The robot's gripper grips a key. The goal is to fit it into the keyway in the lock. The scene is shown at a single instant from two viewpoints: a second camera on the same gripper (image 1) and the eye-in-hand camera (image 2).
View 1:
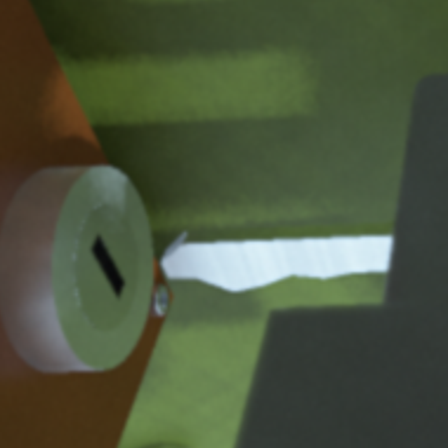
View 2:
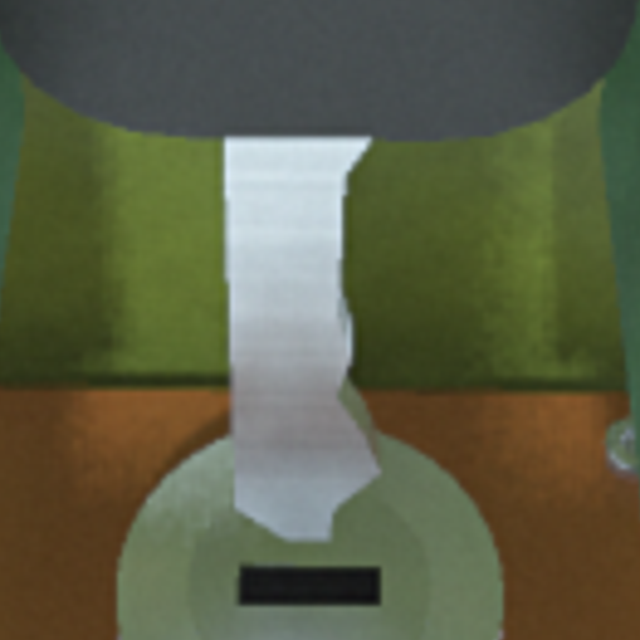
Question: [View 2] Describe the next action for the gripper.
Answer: It's lined up and straight, so push it straight in.
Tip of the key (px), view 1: [167, 263]
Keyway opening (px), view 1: [108, 266]
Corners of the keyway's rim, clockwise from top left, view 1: [98, 232], [125, 282], [117, 299], [89, 249]
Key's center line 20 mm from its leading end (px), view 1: [356, 256]
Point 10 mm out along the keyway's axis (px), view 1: [201, 263]
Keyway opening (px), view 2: [309, 585]
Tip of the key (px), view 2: [307, 522]
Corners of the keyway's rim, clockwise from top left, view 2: [238, 565], [381, 567], [381, 606], [237, 605]
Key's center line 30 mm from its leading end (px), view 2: [311, 154]
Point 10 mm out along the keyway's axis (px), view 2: [311, 485]
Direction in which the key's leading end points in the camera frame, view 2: [-0.01, 0.74, 0.67]
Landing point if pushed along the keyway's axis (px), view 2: [306, 586]
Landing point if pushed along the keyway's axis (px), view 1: [107, 265]
